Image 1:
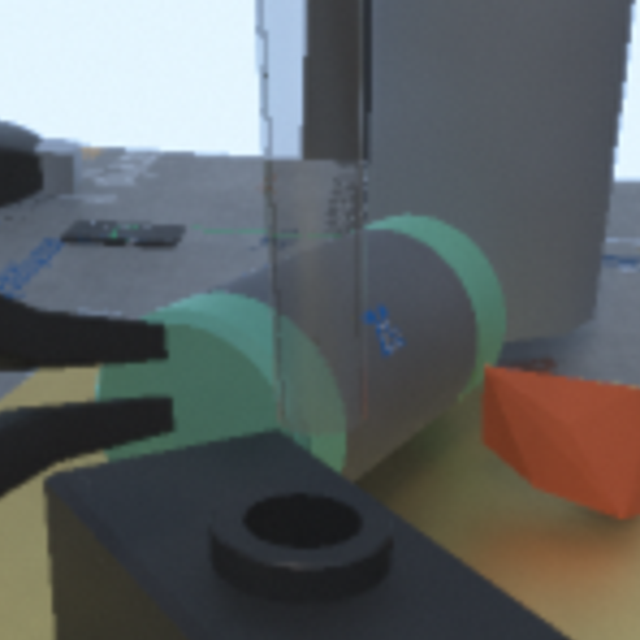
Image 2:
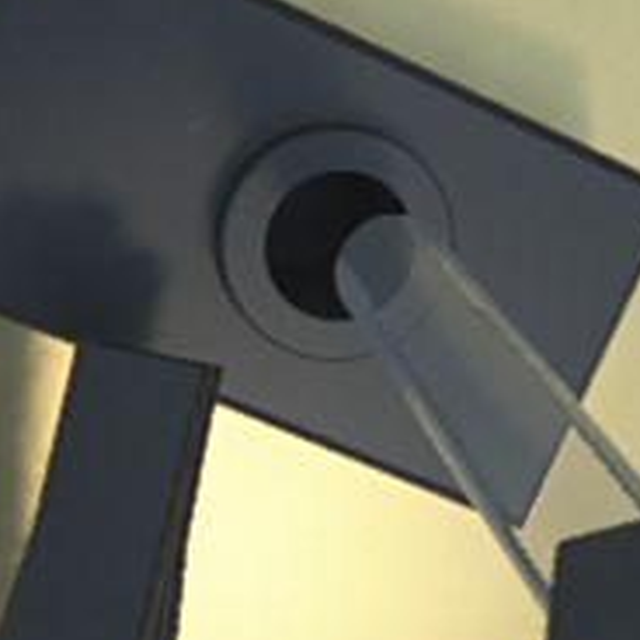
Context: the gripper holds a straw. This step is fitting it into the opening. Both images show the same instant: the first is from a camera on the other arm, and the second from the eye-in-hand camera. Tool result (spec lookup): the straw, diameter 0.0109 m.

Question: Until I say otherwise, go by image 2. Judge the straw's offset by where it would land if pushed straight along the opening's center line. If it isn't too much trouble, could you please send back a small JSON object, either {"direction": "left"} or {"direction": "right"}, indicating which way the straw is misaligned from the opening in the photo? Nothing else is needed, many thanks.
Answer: {"direction": "right"}

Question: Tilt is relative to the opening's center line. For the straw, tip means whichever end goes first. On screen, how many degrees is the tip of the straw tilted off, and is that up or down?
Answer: 6°, up

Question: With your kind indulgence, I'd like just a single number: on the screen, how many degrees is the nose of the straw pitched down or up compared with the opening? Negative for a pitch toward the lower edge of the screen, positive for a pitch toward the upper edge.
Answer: +6°

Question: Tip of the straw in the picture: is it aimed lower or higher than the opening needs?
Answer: higher
